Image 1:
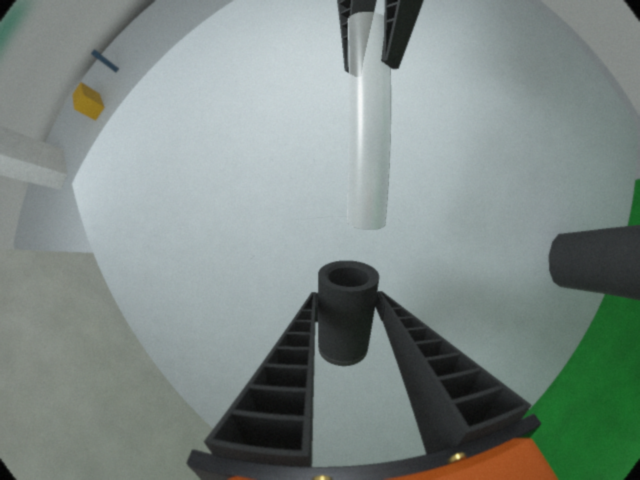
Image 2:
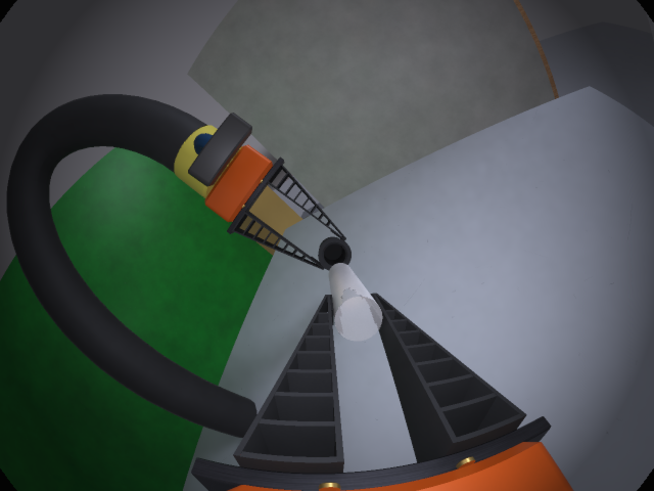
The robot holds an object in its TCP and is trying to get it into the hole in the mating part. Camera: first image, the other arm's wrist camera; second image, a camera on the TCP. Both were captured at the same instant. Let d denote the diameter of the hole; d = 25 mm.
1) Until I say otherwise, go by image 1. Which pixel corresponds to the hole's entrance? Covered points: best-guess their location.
(348, 274)
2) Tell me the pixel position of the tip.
(366, 224)
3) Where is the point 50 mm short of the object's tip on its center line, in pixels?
(369, 142)
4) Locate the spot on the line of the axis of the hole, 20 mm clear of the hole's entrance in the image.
(350, 243)
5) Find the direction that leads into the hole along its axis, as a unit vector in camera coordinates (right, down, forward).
[0.00, 0.93, 0.37]
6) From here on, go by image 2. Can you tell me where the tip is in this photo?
(340, 274)
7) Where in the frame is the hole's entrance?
(334, 255)
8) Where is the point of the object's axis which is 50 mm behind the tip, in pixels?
(344, 285)
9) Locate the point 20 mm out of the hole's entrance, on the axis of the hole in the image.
(335, 257)
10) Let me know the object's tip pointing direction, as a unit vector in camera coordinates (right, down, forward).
[-0.02, -0.06, 1.00]
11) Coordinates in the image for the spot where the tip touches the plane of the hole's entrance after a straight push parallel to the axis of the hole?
(338, 270)
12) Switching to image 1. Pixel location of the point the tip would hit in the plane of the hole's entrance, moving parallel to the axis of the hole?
(363, 263)
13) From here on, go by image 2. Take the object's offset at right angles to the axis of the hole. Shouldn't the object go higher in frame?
Yes
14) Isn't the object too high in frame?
No
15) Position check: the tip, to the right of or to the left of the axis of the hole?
Right
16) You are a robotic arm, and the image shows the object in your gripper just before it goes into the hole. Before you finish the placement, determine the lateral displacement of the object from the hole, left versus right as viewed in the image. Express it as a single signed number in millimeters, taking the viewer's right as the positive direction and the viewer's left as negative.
+4.4 mm
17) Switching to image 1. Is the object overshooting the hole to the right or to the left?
right
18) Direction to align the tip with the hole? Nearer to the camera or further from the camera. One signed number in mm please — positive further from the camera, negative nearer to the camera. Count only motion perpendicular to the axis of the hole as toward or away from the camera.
-15.5
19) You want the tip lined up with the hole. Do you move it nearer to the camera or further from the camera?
Nearer
